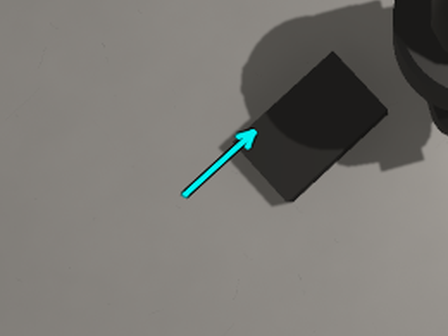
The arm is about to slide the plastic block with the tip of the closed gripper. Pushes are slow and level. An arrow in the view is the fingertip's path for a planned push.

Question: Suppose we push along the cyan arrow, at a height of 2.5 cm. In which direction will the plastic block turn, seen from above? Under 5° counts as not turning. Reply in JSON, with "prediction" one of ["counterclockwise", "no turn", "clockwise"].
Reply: {"prediction": "clockwise"}
